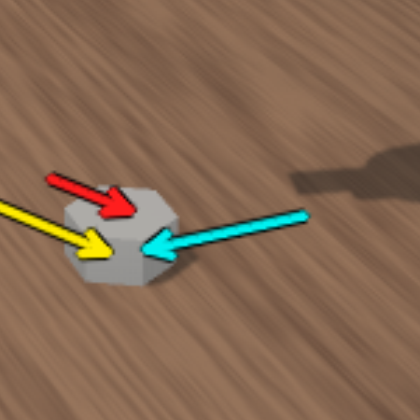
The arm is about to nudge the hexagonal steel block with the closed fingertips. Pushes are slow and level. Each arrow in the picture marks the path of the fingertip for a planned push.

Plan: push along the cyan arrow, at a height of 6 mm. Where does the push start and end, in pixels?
From (303, 215) to (147, 249)

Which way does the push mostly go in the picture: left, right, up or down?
left

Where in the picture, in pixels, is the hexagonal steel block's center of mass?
(120, 235)

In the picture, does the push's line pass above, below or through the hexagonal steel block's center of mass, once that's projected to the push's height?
Below it

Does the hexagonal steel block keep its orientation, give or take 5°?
No.
